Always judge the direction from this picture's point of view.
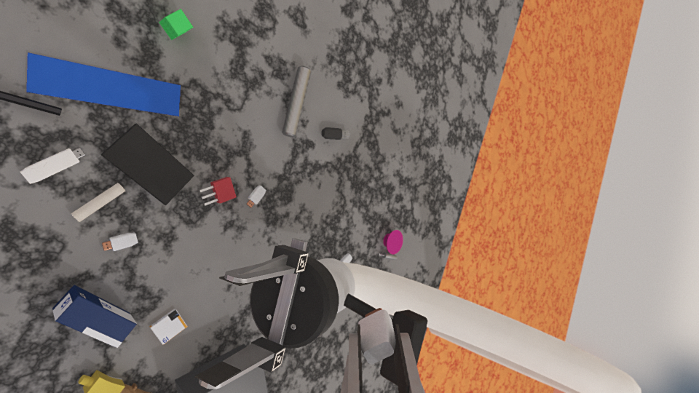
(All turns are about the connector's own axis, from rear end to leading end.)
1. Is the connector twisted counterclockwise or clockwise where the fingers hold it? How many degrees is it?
28° counterclockwise
